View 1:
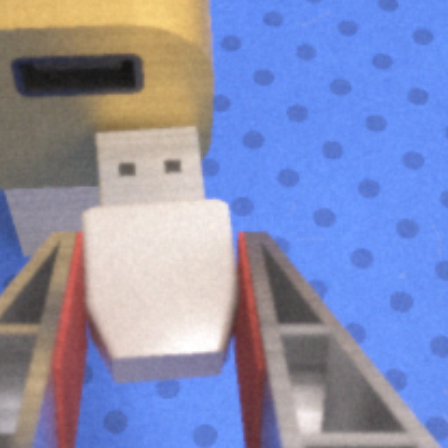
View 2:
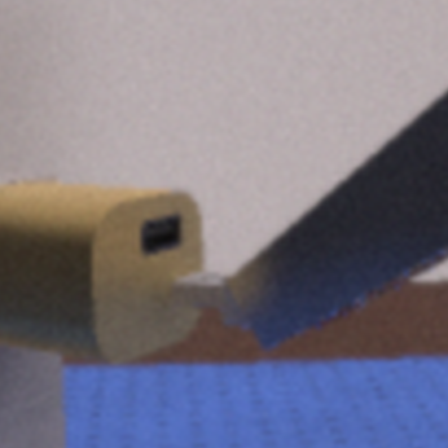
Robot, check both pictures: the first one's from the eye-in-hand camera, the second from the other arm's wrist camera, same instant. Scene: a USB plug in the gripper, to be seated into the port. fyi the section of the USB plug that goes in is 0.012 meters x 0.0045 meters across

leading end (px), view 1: (146, 139)
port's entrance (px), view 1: (78, 75)
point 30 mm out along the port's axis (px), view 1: (75, 321)
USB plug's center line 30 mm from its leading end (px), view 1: (167, 367)
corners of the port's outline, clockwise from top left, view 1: (18, 63), (134, 59), (136, 88), (25, 91)
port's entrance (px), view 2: (162, 234)
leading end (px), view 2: (185, 287)
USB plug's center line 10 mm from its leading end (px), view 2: (230, 291)
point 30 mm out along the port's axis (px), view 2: (304, 246)
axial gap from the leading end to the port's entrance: 0 mm
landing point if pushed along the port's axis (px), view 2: (182, 287)
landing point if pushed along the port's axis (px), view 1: (146, 136)

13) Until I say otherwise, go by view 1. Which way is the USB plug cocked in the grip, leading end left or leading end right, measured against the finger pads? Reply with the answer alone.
left

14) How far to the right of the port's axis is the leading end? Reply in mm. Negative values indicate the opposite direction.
8

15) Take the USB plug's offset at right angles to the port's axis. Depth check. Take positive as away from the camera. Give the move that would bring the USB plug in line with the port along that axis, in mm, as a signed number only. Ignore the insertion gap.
-11

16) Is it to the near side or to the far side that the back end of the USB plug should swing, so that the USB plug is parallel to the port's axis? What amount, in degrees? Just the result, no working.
far side, 0.9°

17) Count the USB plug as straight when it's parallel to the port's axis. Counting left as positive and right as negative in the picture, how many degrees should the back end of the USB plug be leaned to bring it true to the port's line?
3.2°

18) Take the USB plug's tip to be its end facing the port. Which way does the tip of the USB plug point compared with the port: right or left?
Left
